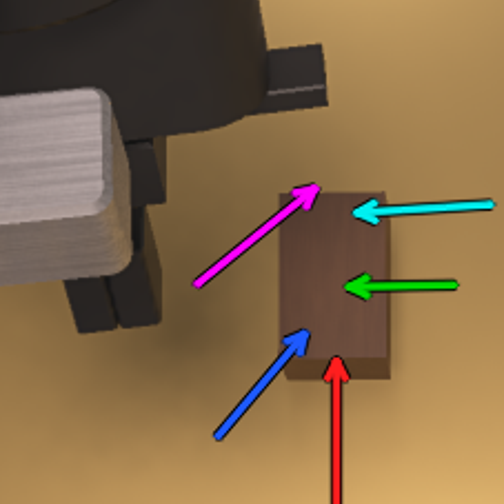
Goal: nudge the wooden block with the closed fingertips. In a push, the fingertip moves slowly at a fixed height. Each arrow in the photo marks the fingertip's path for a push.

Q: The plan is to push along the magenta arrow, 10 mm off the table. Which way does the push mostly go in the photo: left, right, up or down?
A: right

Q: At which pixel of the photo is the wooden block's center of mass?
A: (335, 287)

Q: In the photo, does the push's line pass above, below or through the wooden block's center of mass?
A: Above it

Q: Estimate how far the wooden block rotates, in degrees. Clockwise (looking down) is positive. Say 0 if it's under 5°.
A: 30
